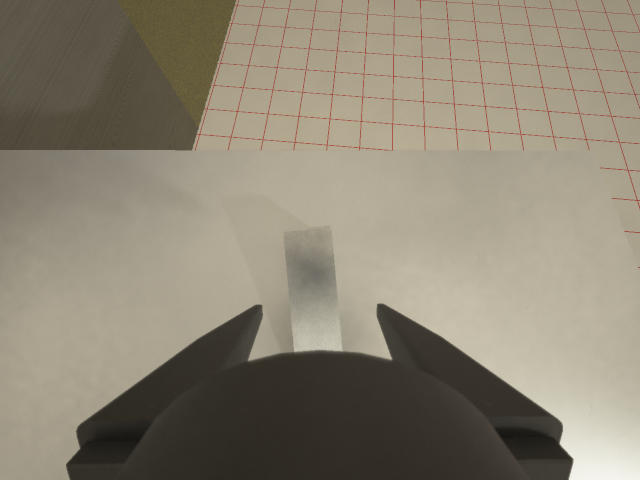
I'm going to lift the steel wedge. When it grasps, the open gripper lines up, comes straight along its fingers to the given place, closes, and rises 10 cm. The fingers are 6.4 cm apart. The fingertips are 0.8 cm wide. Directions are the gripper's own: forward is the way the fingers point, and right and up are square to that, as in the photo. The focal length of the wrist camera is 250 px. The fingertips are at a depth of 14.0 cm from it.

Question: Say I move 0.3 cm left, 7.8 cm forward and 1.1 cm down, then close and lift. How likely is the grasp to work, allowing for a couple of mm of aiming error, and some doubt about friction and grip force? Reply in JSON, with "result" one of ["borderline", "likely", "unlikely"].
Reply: {"result": "likely"}

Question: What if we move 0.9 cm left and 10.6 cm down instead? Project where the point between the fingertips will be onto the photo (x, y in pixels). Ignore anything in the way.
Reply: (306, 458)

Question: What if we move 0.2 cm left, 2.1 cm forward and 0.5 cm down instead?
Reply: (316, 300)

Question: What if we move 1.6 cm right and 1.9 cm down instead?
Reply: (347, 340)

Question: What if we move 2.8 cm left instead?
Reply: (270, 310)
